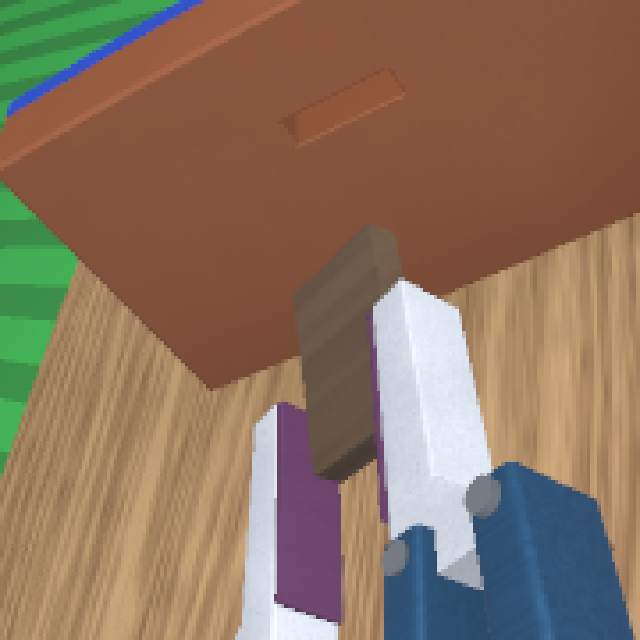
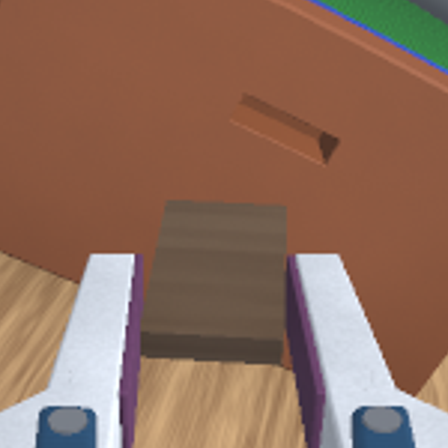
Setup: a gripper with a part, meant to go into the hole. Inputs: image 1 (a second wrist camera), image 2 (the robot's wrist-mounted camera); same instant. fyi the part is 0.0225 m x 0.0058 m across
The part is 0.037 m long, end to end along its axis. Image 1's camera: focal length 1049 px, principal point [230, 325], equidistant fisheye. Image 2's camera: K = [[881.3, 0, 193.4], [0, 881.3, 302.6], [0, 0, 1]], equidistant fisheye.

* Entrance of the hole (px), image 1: [342, 108]
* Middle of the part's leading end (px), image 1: [342, 264]
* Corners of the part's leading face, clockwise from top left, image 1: [293, 293], [367, 221], [394, 232], [319, 302]
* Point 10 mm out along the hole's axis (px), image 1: [345, 139]
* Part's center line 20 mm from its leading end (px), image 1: [356, 357]
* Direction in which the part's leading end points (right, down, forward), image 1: [-0.06, -0.81, 0.58]
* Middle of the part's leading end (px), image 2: [226, 214]
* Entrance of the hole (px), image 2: [285, 130]
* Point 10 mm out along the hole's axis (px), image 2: [289, 147]
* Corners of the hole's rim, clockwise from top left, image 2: [244, 94], [339, 140], [325, 165], [230, 120]
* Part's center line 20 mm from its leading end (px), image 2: [218, 280]
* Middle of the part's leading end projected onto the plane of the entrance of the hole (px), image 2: [223, 161]
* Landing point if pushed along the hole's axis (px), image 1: [334, 171]

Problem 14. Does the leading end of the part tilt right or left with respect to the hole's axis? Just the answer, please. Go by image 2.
Right

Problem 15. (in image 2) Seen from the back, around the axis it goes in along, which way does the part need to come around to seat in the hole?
Clockwise

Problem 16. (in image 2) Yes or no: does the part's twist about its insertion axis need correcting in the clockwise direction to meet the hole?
Yes

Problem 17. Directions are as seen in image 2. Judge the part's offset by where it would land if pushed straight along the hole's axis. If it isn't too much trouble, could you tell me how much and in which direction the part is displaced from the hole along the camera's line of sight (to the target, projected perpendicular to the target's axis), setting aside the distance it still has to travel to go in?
5.3 mm away from the camera

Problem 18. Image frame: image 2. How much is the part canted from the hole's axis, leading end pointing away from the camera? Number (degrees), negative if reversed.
-7

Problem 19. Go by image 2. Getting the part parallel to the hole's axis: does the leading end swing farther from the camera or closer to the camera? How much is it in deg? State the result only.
7° farther

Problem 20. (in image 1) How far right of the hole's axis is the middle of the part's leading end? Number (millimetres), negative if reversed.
-2.6

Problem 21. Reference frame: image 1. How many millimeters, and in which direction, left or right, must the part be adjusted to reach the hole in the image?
2.6 mm, right

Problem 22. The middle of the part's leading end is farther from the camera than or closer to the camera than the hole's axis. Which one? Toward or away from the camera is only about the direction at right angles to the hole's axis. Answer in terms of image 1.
Farther
